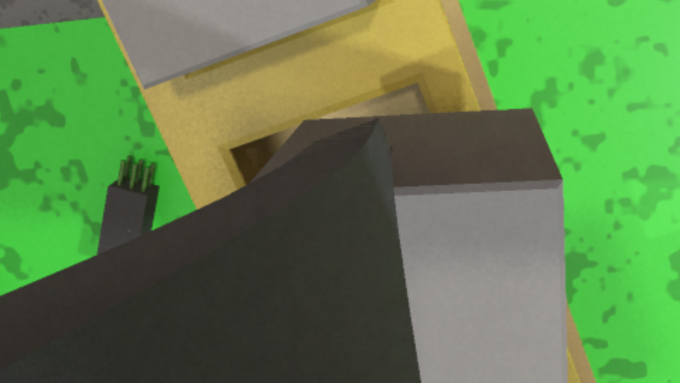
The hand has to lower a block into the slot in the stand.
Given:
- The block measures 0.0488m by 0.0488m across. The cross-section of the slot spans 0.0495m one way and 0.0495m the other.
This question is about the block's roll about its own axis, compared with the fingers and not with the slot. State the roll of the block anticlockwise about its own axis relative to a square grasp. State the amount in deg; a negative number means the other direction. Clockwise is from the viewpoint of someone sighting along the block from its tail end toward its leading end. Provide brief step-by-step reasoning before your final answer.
Across its leading end, its midline runs from [321, 223] to [530, 213]
Square in the fingers, that would run from [328, 250] to [525, 185]
So it's rolled about 17° clockwise
Answer: -17

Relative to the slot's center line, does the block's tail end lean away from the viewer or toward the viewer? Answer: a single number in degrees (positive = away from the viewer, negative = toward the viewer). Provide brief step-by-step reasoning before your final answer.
If it were straight, the block would be seen about 24° from end-on
It's seen about 24° from end-on
Its tail end leans 24 - 24 = 0°
Answer: 0

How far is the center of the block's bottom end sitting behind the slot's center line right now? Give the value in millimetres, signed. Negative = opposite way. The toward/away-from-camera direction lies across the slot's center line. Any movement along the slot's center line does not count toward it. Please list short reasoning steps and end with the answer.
Leading end at [425, 218], slot at [359, 208]
Gap along the axis ≈ 14.0 mm
Pushed straight in, it lands at [428, 194]
Its miss has a component of 31.2 px toward the viewer
Scale that way ≈ 3.81 px/mm
Offset = 31.2 / 3.81 = 8.2 mm
Answer: -8.2

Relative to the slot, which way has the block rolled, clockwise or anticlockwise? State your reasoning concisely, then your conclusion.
Across its leading end, its midline runs from [321, 223] to [530, 213]
Matched to the slot, that would run from [328, 250] to [525, 185]
So it's rolled about 17° clockwise
Answer: Clockwise

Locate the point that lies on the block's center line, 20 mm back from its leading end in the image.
[419, 261]

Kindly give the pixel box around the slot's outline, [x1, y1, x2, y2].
[227, 83, 487, 322]

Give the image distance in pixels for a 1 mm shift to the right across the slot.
4.1

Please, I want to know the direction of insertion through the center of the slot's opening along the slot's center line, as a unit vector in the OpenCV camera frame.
[0.05, -0.23, 0.97]

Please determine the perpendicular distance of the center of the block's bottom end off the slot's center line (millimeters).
17.5
